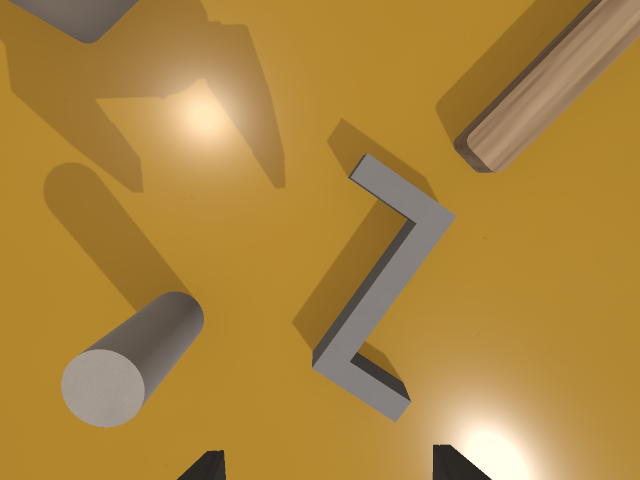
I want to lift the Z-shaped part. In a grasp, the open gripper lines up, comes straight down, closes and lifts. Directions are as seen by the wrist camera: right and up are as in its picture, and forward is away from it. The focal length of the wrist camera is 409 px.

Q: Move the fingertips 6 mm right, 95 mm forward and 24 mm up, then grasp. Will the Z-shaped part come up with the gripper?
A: Yes

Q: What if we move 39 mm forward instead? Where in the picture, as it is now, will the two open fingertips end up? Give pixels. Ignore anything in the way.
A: [247, 419] and [406, 415]

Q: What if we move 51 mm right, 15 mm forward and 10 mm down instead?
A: [378, 476] and [563, 471]

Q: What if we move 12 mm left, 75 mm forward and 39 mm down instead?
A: [236, 465] and [367, 462]

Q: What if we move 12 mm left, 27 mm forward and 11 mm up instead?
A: [210, 404] and [381, 400]

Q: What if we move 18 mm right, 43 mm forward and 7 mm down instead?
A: [292, 431] and [448, 427]

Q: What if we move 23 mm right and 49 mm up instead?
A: [298, 320] and [505, 314]
